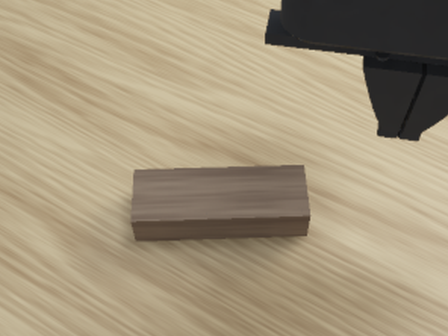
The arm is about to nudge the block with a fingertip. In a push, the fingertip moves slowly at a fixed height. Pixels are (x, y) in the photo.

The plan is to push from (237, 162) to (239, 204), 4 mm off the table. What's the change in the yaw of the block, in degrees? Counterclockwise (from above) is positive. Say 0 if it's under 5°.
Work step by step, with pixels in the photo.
In the photo, it goes mostly down.
The center of mass is at (220, 202). Projected to the push's height, it's at (220, 208).
The push's line passes right of the center of mass.
Pushing down, right of the center of mass, turns it clockwise.
Answer: -12
